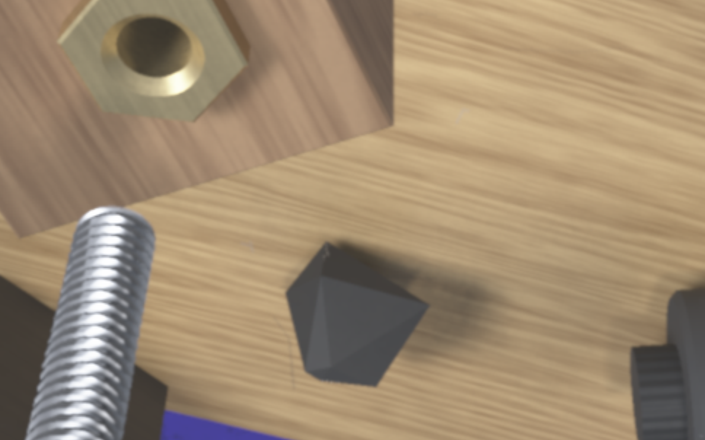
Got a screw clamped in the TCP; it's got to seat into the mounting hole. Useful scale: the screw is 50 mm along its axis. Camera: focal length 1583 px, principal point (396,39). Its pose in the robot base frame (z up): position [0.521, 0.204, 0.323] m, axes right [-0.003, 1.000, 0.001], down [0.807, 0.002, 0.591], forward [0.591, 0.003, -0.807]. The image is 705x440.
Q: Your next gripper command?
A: It's lined up and straight, so push it straight in.
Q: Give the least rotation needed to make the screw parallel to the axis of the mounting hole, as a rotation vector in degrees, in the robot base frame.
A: [0, 0, 0]
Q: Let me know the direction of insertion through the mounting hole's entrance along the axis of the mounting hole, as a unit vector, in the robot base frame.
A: [0.00, 0.00, -1.00]
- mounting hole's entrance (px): (152,55)
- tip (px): (115,234)
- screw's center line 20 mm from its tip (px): (83,395)
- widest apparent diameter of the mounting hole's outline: 77 px
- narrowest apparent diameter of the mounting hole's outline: 60 px
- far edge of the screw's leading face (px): (110,262)
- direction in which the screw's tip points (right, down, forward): [0.00, -0.59, 0.80]
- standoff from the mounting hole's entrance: 28.6 mm
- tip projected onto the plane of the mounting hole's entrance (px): (152,56)
